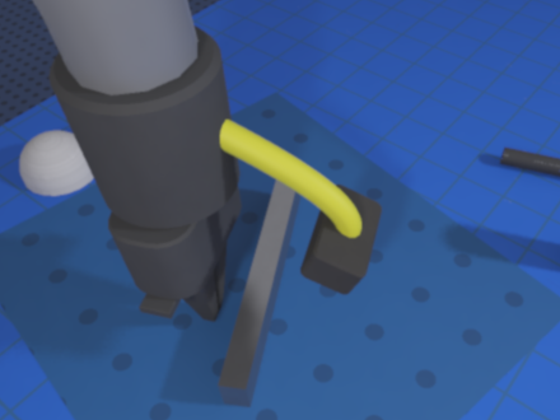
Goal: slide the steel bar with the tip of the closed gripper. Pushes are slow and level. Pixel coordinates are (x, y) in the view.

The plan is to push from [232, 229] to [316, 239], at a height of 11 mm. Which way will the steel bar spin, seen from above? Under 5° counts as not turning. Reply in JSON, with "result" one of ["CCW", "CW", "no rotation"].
{"result": "CW"}
